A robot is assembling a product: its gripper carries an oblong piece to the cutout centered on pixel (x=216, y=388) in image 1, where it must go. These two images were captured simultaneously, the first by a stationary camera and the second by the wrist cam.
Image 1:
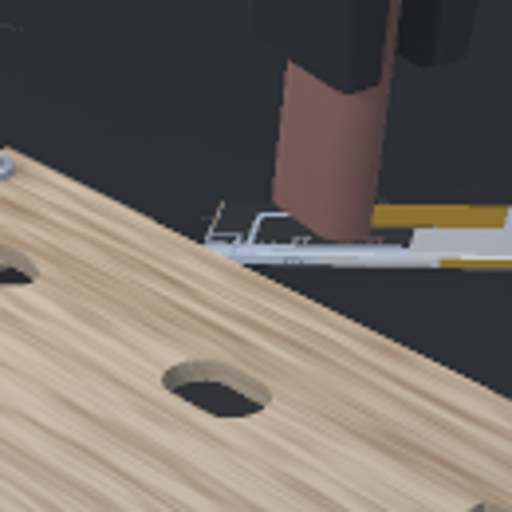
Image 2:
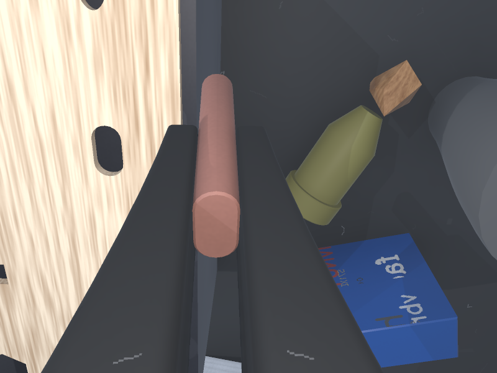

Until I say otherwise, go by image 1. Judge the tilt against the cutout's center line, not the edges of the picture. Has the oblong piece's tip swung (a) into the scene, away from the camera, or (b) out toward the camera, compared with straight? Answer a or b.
a
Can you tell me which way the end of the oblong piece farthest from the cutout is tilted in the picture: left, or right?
Right
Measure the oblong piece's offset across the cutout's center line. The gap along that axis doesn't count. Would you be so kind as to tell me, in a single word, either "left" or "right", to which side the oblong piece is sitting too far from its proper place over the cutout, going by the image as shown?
right
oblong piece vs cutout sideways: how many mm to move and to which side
13 mm, left
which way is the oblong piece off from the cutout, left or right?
right
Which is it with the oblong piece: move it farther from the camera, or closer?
Move it closer to the camera, 30 mm.
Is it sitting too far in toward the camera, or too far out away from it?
Too far out away from it
